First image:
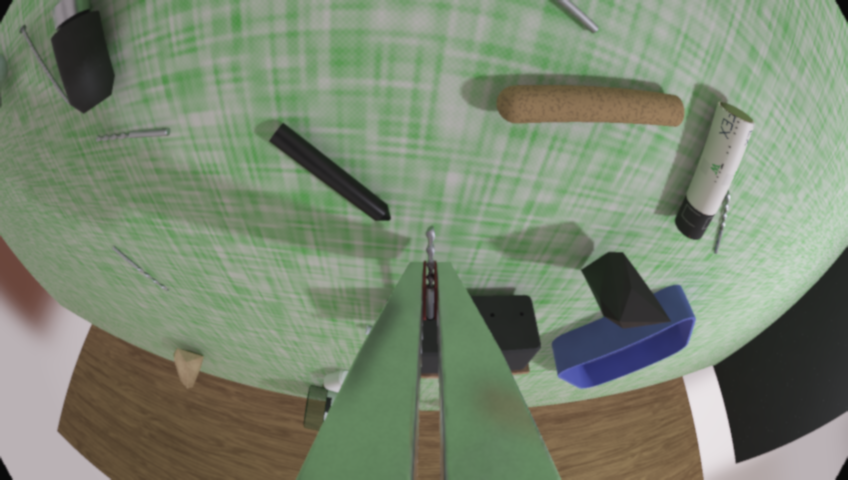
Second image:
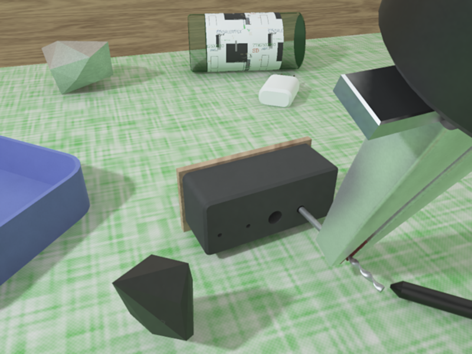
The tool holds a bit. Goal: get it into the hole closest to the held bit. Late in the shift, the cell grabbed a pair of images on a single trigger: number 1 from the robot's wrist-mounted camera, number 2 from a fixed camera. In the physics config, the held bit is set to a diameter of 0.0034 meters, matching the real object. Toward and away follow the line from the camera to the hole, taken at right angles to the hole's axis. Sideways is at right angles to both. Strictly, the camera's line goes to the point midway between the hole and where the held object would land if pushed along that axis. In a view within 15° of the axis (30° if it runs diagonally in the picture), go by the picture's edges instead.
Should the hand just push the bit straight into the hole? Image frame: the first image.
Yes. It's lined up and straight, so slide it straight in.
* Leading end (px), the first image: [430, 316]
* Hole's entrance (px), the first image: [430, 316]
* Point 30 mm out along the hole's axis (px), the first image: [430, 282]
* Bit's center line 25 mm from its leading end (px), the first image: [430, 289]
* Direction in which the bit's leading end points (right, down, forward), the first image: [0.02, 0.68, 0.73]
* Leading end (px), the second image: [301, 209]
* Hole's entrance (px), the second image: [300, 209]
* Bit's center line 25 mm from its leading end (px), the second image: [329, 237]
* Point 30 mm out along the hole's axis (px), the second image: [335, 243]
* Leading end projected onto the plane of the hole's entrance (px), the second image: [300, 209]
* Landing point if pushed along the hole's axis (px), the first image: [430, 316]
